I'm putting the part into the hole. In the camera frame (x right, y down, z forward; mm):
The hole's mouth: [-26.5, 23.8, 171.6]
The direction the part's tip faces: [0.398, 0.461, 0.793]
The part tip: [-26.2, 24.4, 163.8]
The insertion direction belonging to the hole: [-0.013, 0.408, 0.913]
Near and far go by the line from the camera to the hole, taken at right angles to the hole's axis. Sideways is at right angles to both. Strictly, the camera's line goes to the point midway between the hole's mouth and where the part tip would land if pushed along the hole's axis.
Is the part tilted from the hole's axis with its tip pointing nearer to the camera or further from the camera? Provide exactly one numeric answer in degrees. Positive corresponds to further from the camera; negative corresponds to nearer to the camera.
-17
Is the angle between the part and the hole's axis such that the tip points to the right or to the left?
Right
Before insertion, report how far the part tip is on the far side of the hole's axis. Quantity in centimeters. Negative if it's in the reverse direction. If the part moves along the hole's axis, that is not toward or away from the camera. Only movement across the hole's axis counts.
-0.34
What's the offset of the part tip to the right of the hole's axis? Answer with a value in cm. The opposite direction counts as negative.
-0.15
